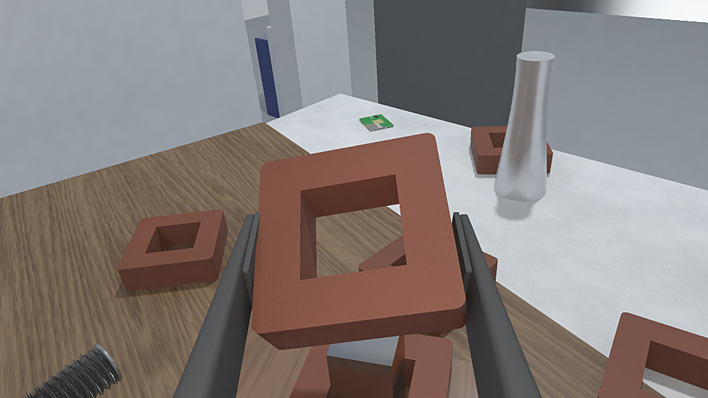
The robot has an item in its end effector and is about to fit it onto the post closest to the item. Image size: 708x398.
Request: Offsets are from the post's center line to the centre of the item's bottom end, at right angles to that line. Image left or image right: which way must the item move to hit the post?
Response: Image left
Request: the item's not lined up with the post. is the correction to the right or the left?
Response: to the left
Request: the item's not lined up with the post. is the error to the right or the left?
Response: to the right
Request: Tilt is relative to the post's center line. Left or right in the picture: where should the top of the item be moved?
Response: Right
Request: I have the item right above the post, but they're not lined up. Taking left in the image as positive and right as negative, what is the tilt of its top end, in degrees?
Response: 10°
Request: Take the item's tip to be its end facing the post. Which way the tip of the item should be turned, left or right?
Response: It should be turned to the left.
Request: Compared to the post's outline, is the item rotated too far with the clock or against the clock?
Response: against
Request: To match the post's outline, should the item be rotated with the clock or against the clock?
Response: with
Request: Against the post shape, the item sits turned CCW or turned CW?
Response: CCW
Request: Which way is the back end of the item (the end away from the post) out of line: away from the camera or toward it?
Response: Toward it
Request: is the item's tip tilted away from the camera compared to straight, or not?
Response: yes
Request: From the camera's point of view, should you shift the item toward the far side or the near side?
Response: The near side
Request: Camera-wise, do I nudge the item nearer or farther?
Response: nearer
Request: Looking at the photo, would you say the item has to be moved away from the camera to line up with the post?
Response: No
